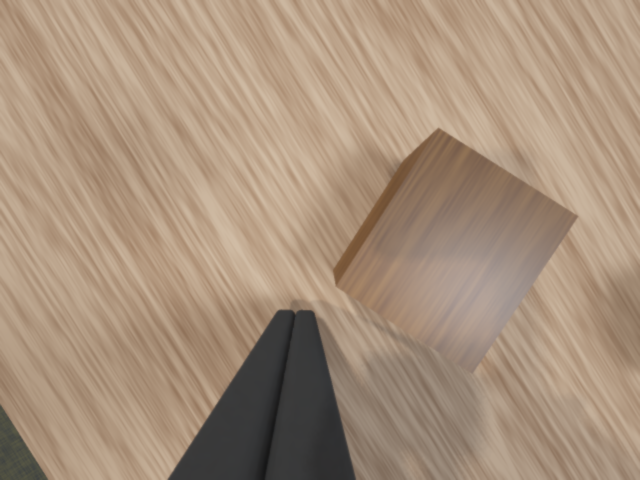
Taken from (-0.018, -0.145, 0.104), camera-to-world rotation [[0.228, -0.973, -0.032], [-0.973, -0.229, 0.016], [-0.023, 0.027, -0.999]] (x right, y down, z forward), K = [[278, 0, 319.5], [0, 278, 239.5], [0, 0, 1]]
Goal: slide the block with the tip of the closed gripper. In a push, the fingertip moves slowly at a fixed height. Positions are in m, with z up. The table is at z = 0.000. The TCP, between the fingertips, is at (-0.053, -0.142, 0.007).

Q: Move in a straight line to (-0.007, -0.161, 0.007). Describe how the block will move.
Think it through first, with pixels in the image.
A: The push goes from (296, 327) to (380, 211).
In the image, it goes mostly up.
The center of mass is at (431, 248). Projected to the push's height, it's at (421, 246).
The push's line passes left of the center of mass.
Pushing up, left of the center of mass, turns it clockwise.
Answer: It slides, and turns clockwise by about 40° (seen from above).

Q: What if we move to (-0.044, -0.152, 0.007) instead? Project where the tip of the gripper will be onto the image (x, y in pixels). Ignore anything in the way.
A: (328, 307)

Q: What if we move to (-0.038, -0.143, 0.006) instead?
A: (308, 286)
